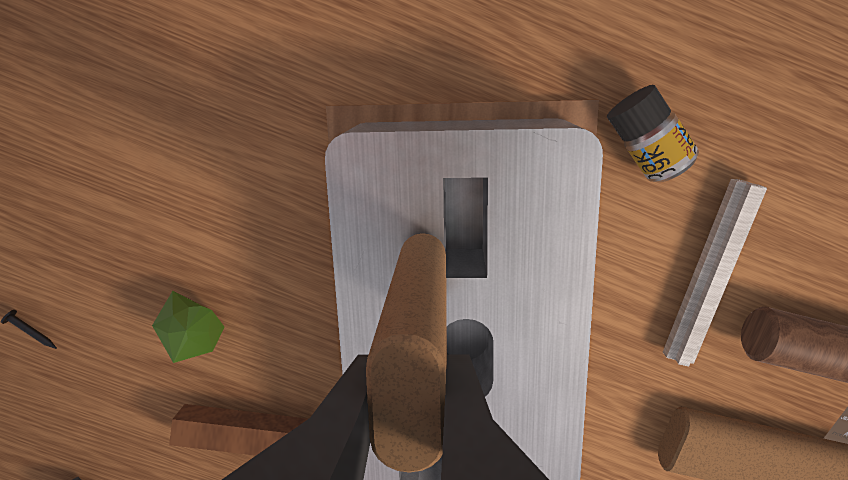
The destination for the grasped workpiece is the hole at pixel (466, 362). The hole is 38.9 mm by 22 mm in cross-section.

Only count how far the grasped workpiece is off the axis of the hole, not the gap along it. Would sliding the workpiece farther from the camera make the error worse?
No
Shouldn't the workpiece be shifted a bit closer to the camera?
No
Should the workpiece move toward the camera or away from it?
away
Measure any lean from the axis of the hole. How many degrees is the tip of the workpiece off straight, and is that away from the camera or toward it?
3°, away from the camera
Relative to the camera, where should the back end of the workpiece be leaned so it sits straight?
Away from the camera
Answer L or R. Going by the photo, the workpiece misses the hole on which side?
L
